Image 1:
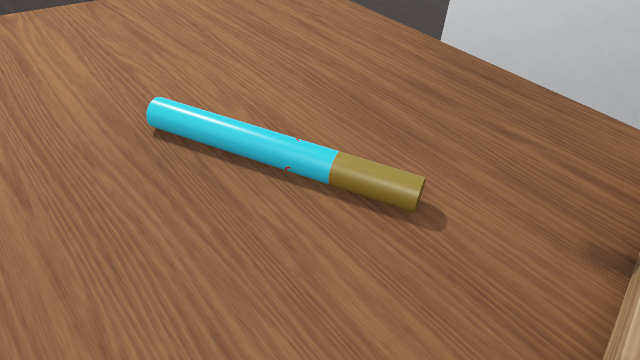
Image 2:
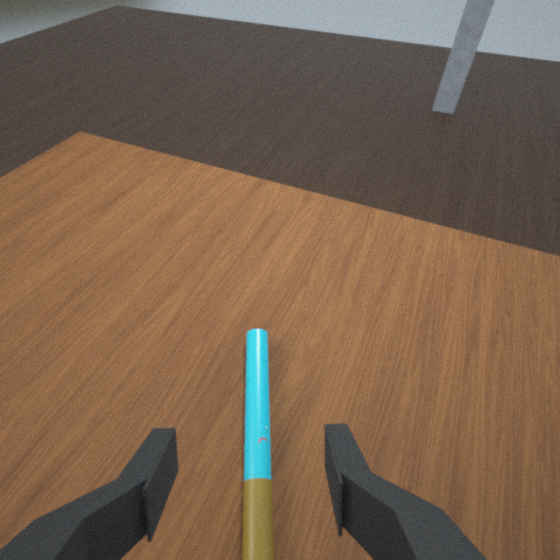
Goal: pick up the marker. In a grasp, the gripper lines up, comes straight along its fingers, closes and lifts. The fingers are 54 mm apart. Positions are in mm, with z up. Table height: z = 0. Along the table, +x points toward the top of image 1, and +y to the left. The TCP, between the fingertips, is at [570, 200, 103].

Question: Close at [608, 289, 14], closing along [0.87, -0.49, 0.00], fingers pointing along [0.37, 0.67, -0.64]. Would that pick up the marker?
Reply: Yes.
